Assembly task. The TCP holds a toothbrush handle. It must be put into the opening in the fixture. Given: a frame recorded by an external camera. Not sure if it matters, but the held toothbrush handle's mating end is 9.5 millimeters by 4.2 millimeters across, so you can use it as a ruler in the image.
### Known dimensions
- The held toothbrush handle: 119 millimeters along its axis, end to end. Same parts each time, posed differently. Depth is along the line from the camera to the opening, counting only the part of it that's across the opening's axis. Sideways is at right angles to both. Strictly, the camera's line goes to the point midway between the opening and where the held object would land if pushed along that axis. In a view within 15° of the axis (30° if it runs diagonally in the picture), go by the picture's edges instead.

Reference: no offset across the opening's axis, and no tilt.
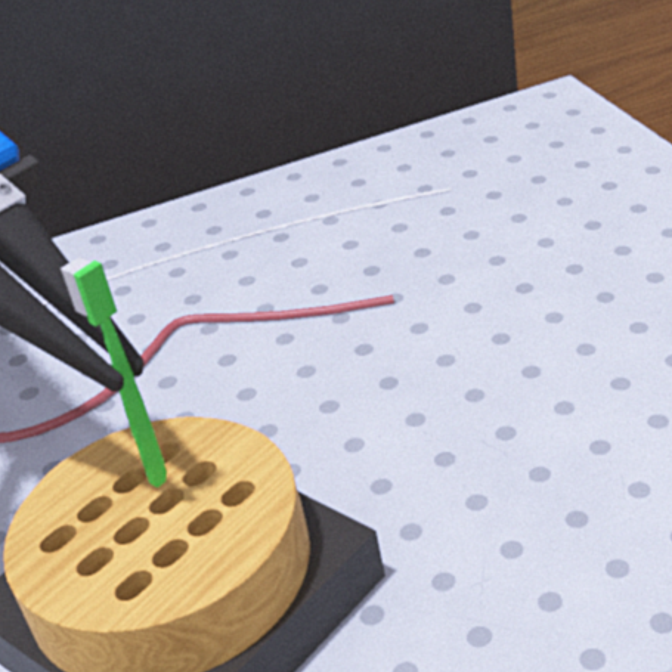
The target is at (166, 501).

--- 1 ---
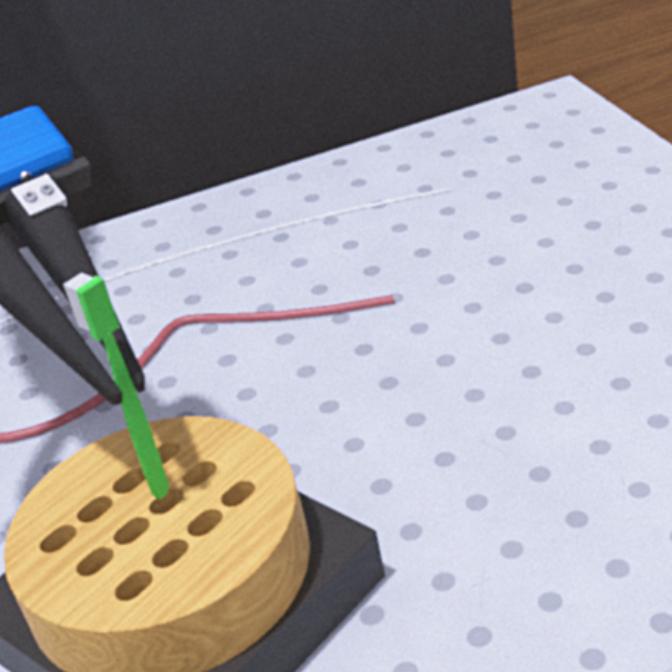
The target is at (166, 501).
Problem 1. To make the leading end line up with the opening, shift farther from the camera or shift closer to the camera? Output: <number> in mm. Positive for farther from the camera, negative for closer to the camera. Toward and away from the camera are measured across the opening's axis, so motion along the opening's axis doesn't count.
-2
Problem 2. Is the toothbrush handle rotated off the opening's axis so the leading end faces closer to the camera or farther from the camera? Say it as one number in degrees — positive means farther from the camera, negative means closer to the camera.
0
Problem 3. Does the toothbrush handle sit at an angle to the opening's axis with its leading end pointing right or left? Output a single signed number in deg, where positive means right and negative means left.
0
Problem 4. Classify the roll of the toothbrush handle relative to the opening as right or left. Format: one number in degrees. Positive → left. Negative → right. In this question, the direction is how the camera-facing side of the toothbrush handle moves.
0

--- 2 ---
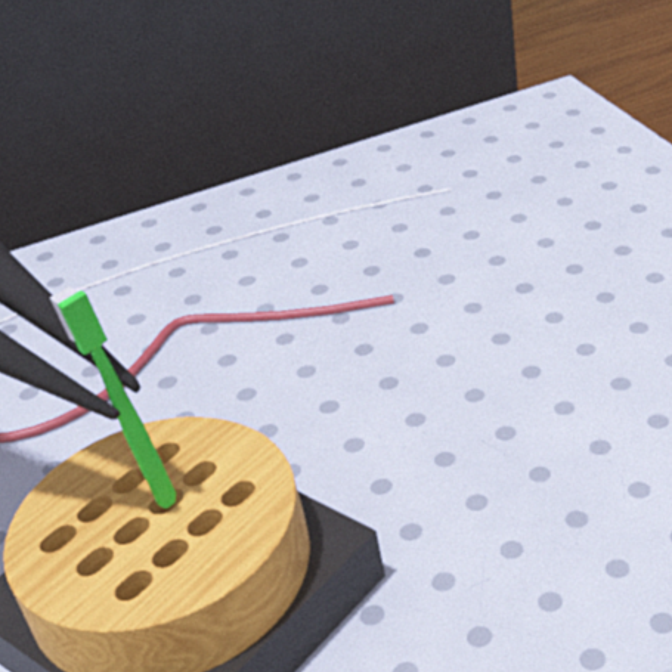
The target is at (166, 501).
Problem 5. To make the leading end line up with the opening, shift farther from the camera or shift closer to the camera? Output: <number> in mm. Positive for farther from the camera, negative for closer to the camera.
+3
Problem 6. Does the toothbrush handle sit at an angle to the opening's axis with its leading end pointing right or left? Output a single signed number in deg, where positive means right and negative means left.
+5
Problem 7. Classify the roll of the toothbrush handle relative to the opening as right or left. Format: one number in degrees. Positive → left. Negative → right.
+10

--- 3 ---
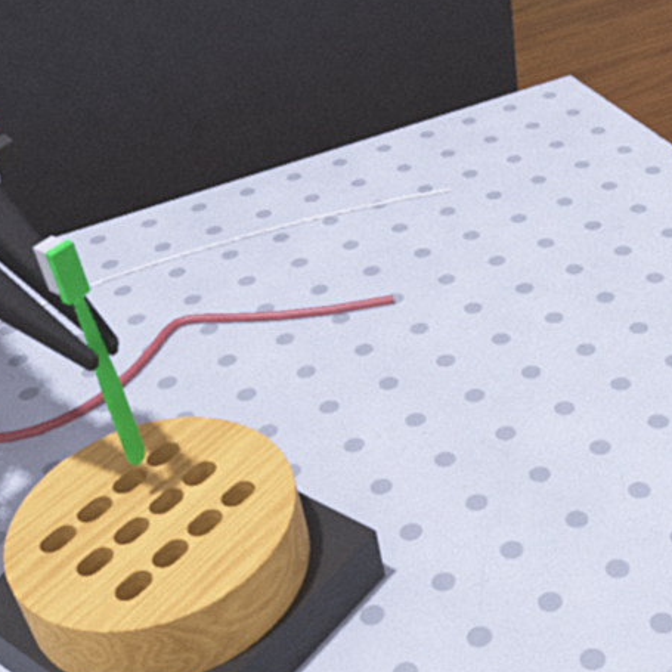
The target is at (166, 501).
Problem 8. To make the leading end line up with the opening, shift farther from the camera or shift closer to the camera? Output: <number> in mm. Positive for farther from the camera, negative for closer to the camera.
-10
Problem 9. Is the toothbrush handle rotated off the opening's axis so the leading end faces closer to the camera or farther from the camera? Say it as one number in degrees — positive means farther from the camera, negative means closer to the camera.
+1
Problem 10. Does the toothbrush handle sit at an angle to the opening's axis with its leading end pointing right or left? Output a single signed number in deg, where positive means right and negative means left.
+1
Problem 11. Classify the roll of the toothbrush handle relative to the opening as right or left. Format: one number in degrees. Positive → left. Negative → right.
0

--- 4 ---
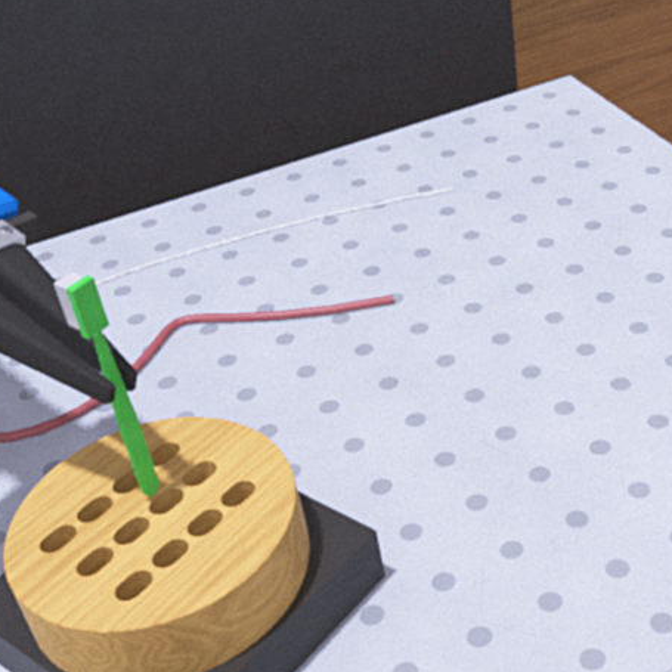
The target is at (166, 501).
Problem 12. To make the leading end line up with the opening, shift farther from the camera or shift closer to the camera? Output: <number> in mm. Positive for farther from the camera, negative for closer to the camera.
-6
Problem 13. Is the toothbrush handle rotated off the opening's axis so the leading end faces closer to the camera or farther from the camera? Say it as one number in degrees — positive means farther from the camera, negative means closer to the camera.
0
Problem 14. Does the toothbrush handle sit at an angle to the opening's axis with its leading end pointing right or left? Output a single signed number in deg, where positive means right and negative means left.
0
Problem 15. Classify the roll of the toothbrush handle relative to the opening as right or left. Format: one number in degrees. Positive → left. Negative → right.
-1

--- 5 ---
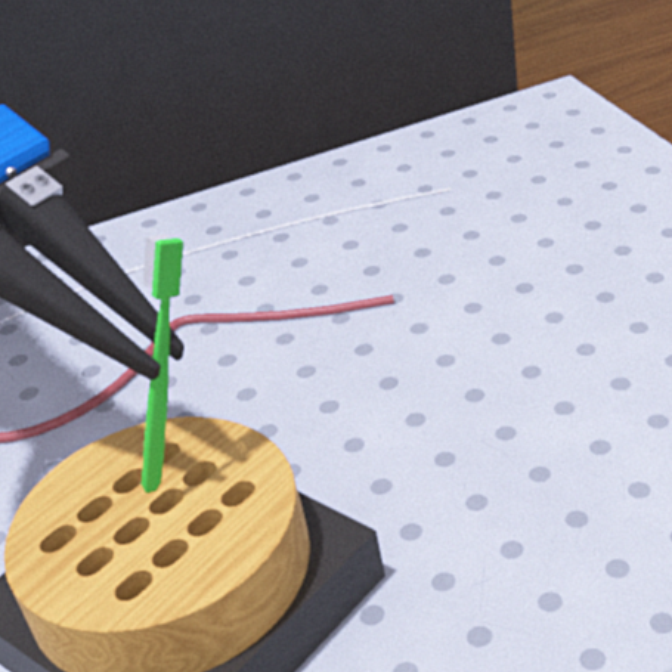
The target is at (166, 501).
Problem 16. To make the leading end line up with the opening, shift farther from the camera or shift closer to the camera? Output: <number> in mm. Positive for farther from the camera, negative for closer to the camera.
+3
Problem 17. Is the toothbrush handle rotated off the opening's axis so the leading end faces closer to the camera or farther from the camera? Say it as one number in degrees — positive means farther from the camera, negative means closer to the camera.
-9
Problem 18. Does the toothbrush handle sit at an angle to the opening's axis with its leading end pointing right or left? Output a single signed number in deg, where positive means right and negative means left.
-19
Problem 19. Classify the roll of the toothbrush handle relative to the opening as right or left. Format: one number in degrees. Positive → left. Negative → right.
+10

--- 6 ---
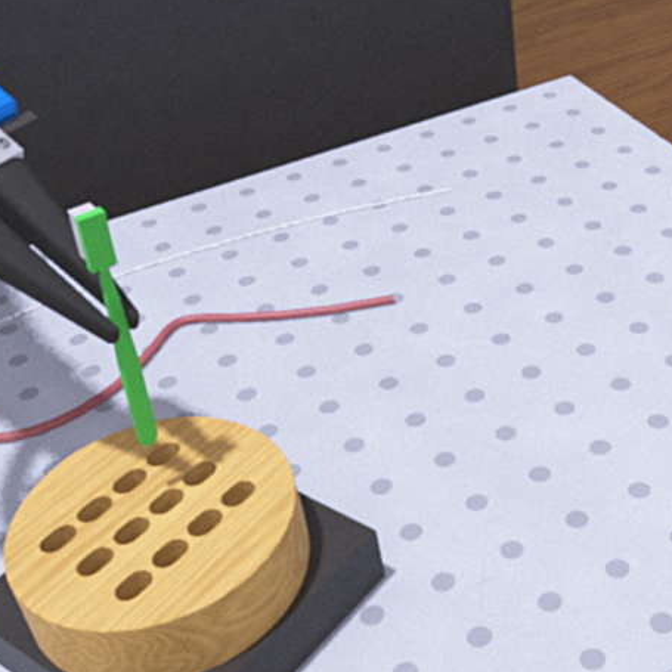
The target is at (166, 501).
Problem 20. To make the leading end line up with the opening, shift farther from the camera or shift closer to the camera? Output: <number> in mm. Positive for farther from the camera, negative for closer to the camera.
-10
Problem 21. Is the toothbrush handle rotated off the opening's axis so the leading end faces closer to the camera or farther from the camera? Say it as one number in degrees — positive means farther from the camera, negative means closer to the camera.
-2
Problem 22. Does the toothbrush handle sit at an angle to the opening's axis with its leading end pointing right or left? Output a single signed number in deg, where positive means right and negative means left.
-3
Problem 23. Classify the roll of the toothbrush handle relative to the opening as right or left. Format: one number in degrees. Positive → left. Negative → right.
+15
